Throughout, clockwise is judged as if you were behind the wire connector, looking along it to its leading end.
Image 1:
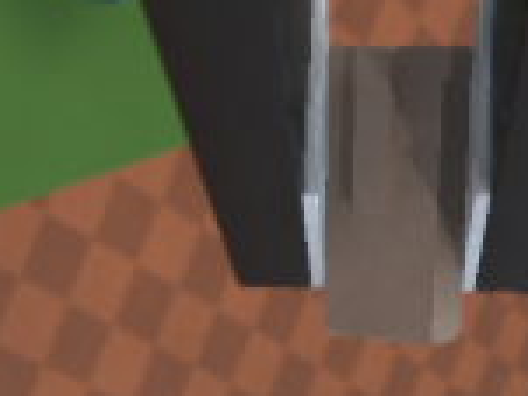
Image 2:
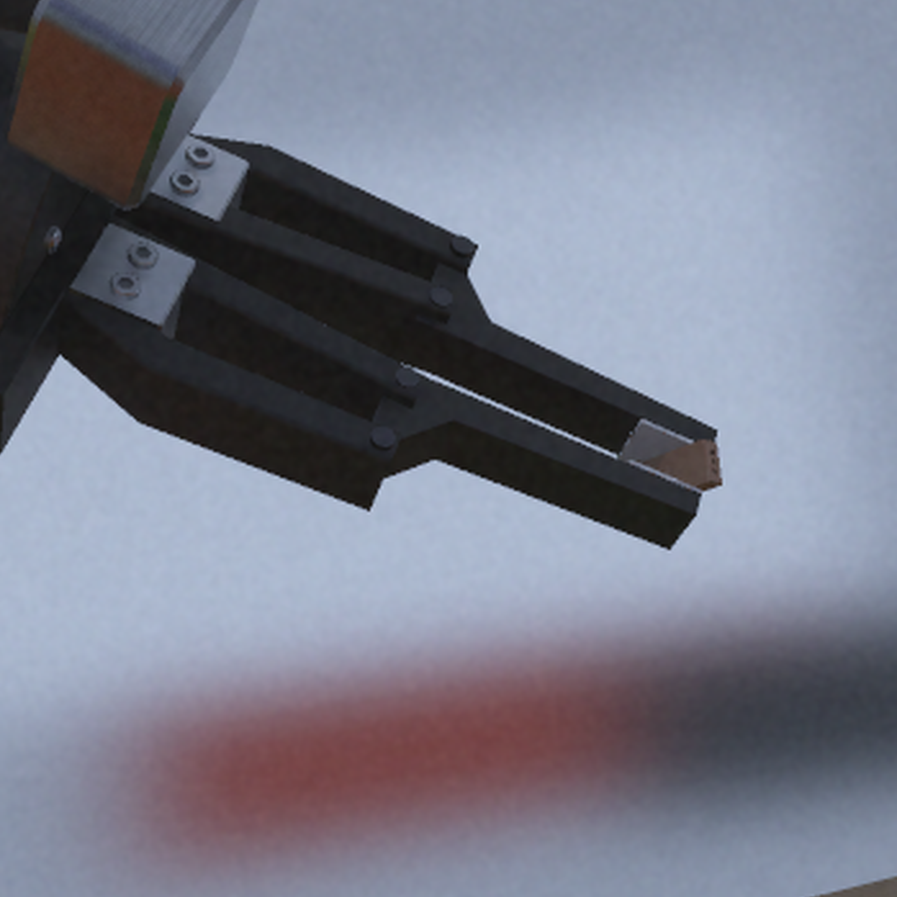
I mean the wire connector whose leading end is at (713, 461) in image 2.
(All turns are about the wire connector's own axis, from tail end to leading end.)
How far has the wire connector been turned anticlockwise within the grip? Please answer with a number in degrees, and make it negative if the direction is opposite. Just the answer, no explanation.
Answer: -29

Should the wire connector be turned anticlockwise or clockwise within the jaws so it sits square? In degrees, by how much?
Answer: anticlockwise, 29°

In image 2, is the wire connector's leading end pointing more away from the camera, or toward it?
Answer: toward
